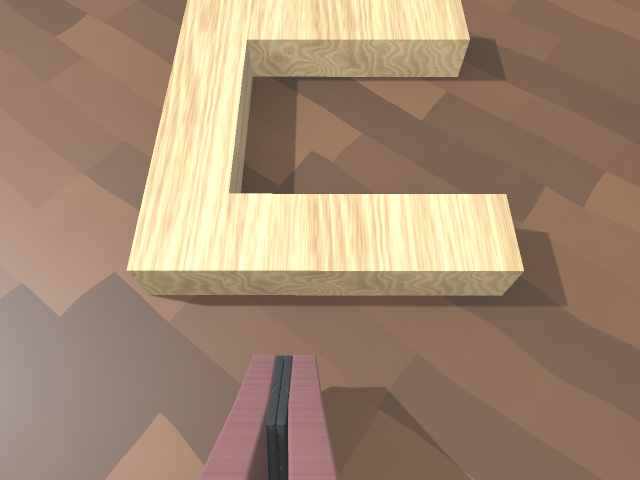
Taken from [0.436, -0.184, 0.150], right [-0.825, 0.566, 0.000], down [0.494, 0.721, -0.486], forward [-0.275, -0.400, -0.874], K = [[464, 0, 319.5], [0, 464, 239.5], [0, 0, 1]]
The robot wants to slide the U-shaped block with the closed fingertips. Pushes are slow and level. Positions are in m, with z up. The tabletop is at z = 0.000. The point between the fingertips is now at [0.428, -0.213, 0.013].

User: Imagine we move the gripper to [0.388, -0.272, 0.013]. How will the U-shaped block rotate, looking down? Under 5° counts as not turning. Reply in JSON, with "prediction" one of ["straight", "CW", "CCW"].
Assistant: {"prediction": "straight"}
